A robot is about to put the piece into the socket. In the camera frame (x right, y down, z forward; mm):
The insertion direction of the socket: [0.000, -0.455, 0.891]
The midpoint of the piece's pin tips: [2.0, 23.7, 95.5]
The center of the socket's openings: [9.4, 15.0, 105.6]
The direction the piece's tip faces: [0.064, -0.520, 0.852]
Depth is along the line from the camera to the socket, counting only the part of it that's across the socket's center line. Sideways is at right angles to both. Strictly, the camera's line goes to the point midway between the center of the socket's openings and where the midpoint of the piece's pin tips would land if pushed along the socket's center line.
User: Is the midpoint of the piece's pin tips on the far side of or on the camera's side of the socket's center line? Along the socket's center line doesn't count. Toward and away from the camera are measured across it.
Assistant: far side
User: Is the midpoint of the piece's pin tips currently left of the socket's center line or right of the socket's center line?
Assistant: left
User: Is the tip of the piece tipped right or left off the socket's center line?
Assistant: right
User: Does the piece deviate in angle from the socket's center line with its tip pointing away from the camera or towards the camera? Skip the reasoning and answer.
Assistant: towards
